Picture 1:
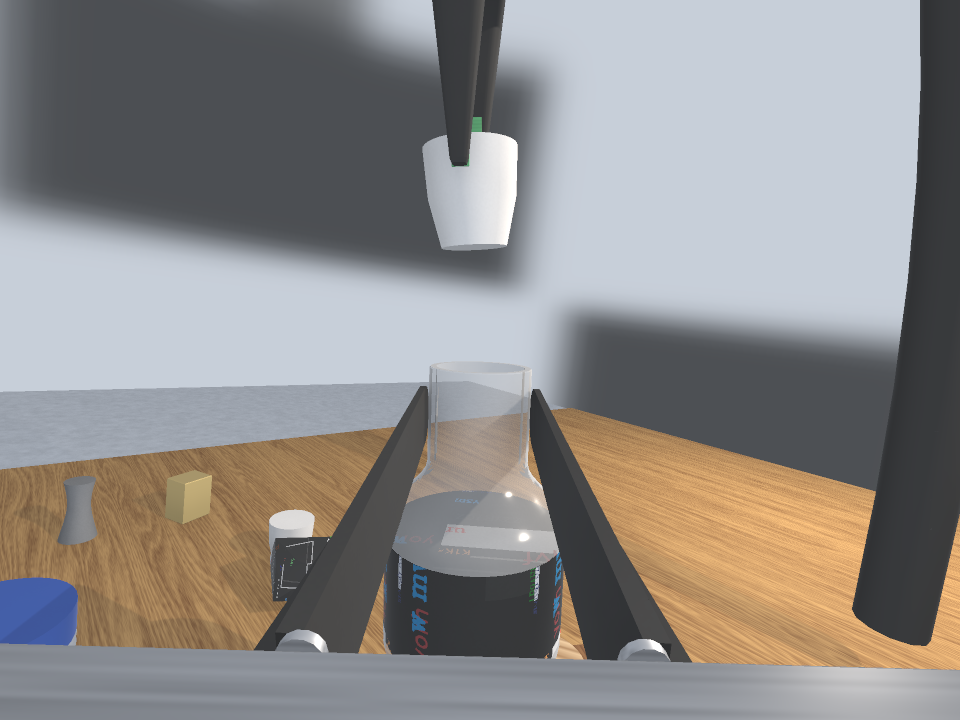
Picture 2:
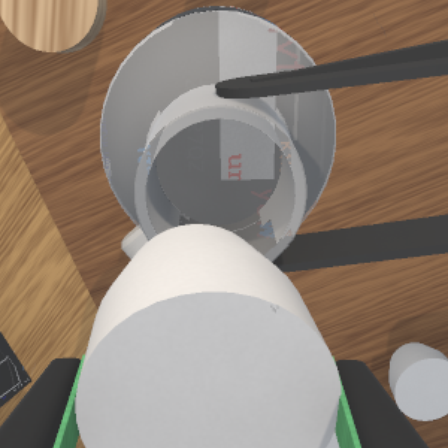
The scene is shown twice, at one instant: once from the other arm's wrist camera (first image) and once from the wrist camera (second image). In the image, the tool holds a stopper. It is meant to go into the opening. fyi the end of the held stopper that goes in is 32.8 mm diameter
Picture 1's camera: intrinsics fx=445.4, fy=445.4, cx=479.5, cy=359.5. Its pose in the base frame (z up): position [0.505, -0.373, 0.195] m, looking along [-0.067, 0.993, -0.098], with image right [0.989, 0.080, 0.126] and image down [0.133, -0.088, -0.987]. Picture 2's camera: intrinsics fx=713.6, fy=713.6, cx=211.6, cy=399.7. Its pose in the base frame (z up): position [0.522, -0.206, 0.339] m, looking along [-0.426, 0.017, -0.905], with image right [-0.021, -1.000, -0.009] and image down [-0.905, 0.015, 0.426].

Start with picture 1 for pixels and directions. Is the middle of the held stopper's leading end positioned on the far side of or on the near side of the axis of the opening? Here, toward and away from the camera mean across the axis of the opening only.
far side

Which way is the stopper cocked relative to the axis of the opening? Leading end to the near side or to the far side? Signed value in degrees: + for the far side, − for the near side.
3

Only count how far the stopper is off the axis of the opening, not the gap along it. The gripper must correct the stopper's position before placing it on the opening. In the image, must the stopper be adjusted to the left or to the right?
To the right
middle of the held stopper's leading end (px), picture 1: [474, 247]
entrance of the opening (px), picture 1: [480, 366]
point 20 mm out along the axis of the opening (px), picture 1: [482, 313]
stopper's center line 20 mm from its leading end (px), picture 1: [471, 192]
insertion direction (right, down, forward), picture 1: [-0.03, 0.99, 0.10]
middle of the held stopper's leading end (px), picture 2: [196, 293]
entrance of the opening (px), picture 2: [220, 198]
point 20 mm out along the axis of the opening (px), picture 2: [221, 224]
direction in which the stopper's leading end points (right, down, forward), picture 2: [-0.07, -0.56, 0.82]
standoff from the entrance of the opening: 44.9 mm
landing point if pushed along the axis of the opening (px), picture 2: [199, 218]
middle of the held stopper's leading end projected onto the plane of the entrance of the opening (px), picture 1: [470, 364]
